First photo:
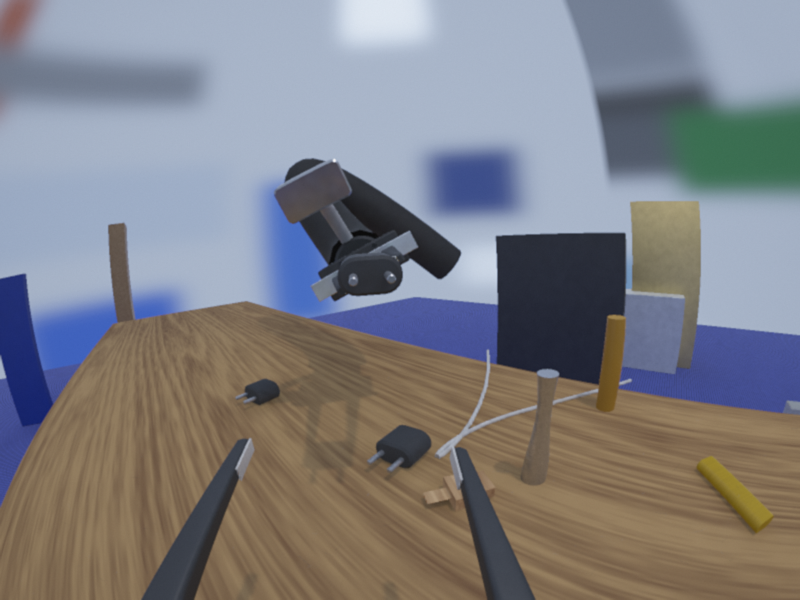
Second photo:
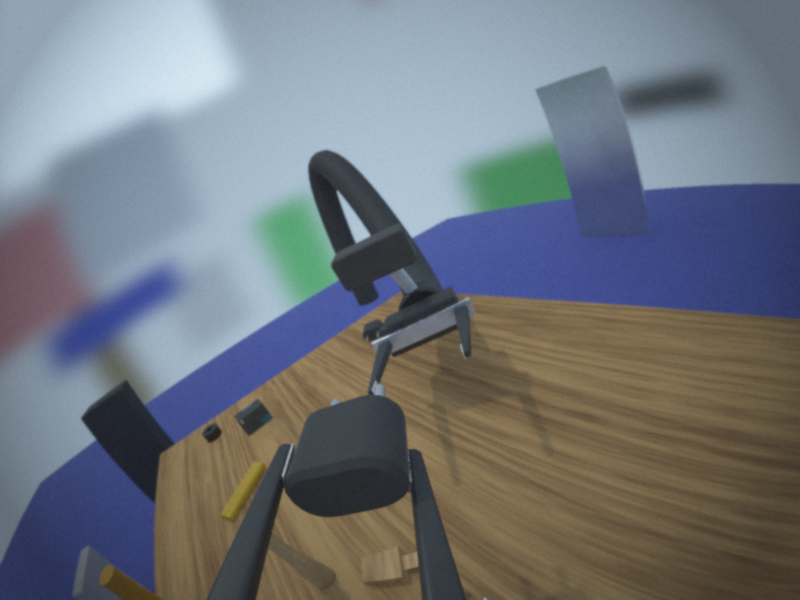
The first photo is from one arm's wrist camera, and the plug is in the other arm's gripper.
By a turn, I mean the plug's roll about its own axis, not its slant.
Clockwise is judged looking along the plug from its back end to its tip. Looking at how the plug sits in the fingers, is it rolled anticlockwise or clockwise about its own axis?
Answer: Anticlockwise
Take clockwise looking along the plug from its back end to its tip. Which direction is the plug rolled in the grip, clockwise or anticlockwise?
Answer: Anticlockwise
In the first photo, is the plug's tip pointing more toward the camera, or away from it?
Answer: Toward
